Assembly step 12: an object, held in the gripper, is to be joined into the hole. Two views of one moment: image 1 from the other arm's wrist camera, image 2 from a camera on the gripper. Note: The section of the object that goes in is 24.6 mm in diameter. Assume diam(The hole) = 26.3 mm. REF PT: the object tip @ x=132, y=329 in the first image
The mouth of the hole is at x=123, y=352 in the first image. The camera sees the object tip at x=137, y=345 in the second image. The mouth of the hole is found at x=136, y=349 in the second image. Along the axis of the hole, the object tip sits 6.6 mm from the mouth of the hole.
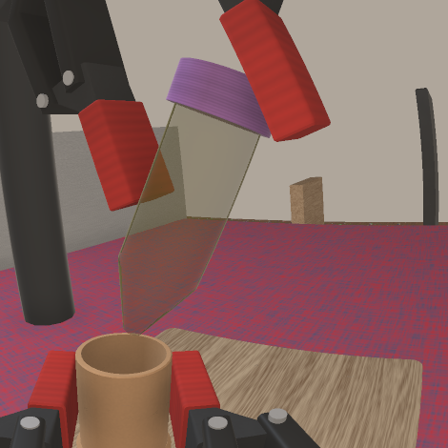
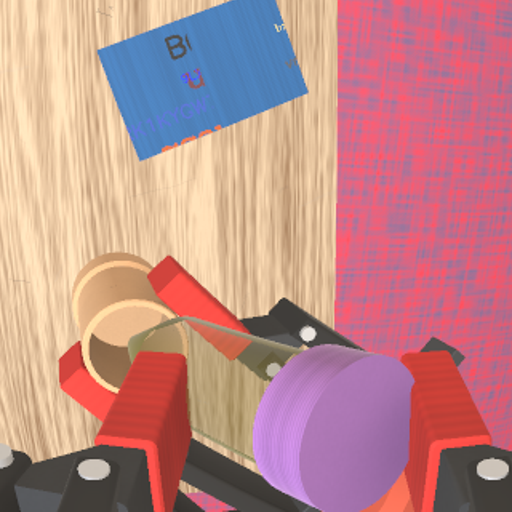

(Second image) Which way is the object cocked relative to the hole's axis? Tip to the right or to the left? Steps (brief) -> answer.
Tip at x=137, y=345
50 mm back along its center line: x=255, y=397
If it were straight, that would be at x=172, y=436
The difference has a component of 93.4 px to the right
At about 5.06 px/mm, that's 93.4 / 5.06 = 18.5 mm
Its rear end leans asin(18.5 / 50) = 22° that way, so its tip points to the left
=> Left
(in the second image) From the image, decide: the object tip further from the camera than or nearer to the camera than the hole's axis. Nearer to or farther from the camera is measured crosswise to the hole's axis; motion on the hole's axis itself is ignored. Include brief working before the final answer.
The second image: tip at x=137, y=345, hole at x=136, y=349
The first image: tip at x=132, y=329, hole at x=123, y=352
Let g be the gap along the axis, d the offset away from the second image's camera, and s the offset to the right in the second image
s ≈ 0.8 mm
In the second image it looks -1.1 mm out along the axis: 0.39 g + 0.92 d - 0.01 s = -1.1
In the first image it looks 7.3 mm out along the axis: 0.88 g - 0.42 d - 0.23 s = 7.3
Solving: g = 6.6 mm, d = -4.0 mm
=> Nearer
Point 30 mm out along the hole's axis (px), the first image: x=123, y=260
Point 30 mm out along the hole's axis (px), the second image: x=152, y=396
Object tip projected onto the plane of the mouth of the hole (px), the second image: x=134, y=336
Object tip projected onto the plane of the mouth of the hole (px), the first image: x=132, y=347
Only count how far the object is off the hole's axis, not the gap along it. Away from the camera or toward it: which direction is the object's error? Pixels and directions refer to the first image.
Away from the camera.
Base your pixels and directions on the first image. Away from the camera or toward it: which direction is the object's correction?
Toward the camera.
